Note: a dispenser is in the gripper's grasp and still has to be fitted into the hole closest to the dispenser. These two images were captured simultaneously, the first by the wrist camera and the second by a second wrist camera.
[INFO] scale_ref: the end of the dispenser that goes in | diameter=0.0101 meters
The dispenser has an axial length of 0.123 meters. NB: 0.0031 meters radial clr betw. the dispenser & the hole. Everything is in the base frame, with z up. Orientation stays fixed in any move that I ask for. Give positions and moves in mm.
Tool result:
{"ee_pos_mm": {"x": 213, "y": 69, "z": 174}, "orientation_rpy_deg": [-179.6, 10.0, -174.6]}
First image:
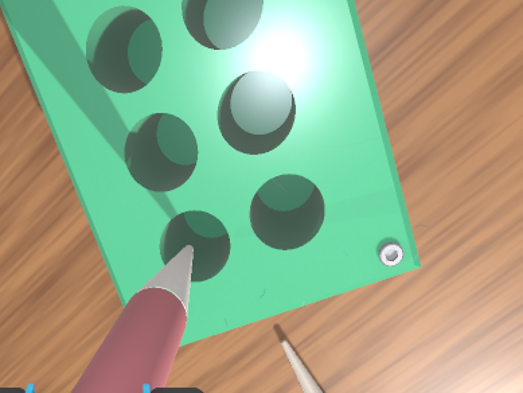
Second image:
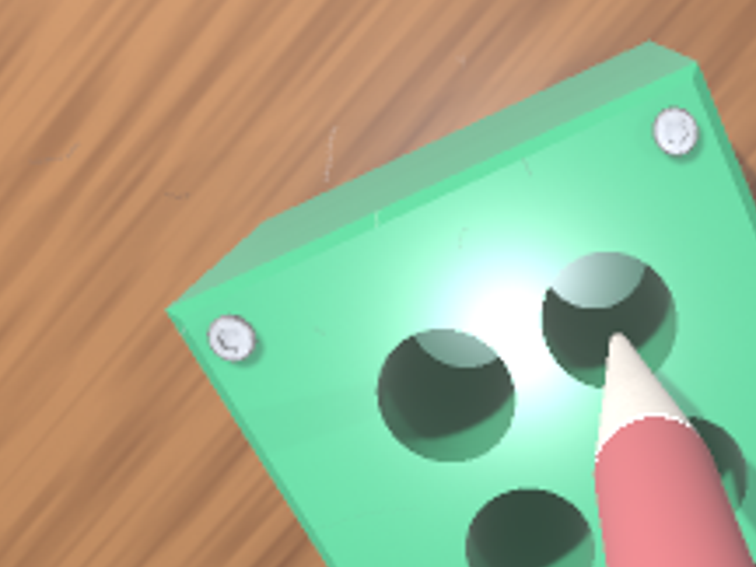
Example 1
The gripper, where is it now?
{"x": 213, "y": 69, "z": 174}
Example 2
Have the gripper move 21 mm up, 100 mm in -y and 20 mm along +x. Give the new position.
{"x": 233, "y": -31, "z": 195}
